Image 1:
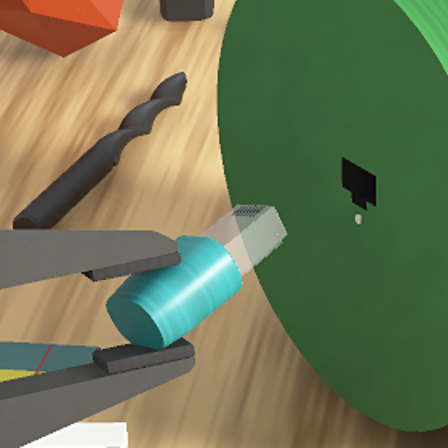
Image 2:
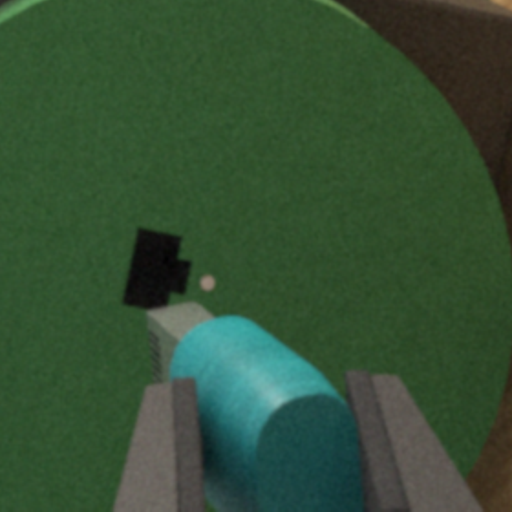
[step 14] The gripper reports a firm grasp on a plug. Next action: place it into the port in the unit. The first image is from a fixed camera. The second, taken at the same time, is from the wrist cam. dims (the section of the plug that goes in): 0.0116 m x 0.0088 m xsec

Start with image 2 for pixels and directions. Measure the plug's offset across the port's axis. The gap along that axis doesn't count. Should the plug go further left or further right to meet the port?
left

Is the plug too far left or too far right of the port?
right

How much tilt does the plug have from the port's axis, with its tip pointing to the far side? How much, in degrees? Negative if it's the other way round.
6

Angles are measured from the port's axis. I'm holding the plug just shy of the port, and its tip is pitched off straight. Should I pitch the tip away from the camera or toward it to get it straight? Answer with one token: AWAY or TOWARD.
TOWARD

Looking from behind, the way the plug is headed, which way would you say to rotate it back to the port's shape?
Clockwise.

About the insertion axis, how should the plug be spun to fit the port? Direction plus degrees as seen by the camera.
CW 17°
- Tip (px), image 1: (263, 218)
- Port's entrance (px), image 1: (358, 181)
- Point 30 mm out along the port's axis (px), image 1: (231, 222)
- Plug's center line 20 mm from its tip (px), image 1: (192, 276)
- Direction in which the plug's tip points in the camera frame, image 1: [0.71, -0.57, 0.41]
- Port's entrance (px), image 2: (152, 270)
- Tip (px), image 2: (174, 353)
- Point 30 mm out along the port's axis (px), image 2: (168, 379)
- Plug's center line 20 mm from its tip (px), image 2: (241, 416)
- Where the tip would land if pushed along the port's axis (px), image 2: (161, 274)
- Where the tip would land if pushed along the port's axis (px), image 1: (357, 187)

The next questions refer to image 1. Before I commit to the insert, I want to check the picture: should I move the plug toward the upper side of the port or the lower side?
Move it toward the upper side in the picture.

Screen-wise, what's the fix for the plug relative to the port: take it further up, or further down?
Take it further up on the screen.
